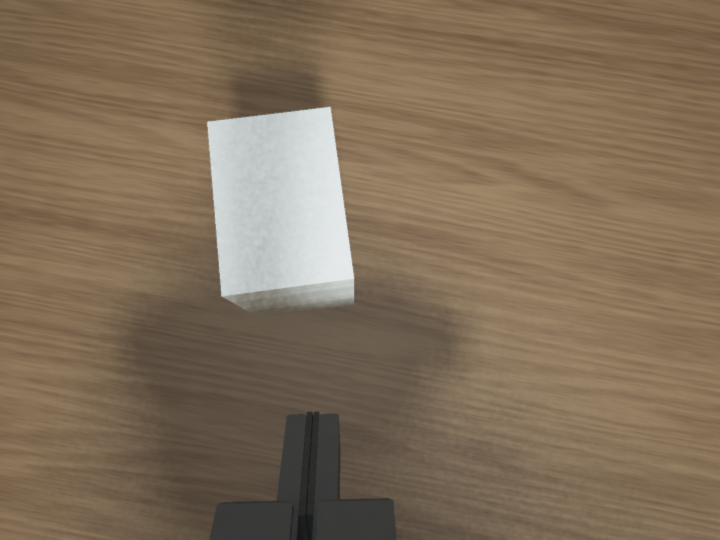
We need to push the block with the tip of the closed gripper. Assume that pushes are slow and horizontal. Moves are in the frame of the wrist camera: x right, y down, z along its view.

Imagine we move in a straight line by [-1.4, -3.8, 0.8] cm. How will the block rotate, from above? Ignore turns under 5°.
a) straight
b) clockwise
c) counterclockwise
b
